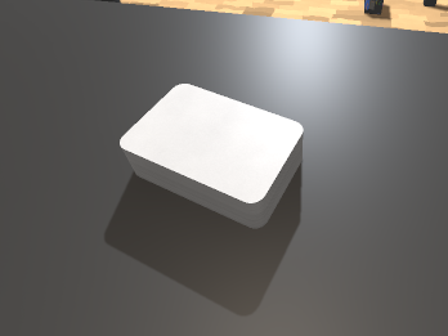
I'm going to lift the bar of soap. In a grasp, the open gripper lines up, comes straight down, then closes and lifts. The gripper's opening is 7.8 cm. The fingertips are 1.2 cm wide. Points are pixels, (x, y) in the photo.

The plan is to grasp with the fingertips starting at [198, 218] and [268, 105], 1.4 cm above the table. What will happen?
It's held firmly, and lifts cleanly.
